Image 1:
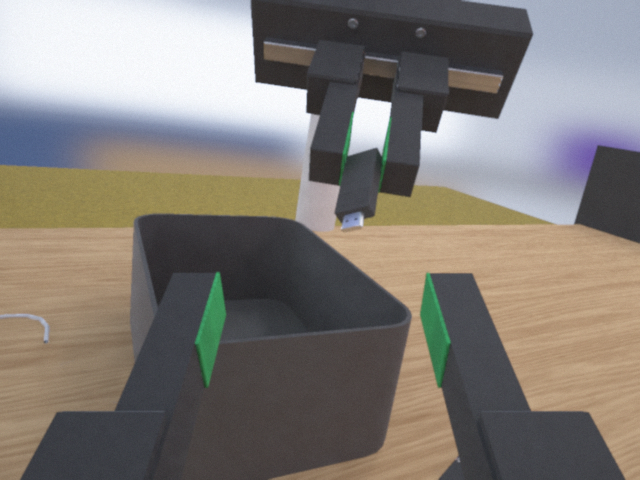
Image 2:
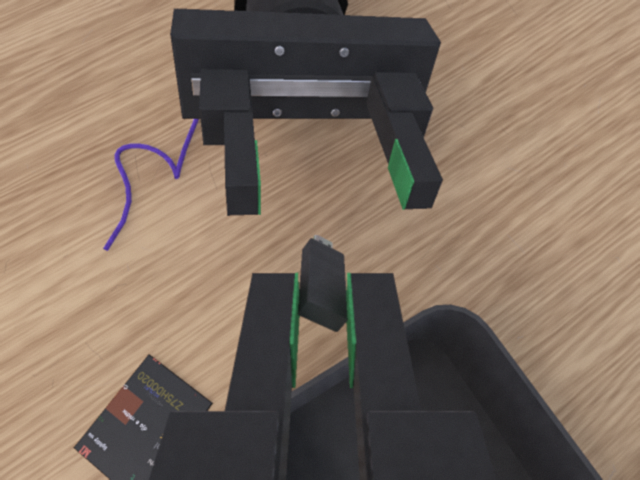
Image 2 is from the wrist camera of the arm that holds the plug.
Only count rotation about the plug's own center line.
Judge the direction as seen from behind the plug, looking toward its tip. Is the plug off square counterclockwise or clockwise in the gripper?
clockwise
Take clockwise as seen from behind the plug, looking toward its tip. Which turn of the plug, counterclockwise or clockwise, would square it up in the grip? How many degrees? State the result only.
counterclockwise, 31 degrees
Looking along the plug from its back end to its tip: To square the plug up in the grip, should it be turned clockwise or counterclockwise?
counterclockwise
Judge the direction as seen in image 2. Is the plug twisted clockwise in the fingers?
yes
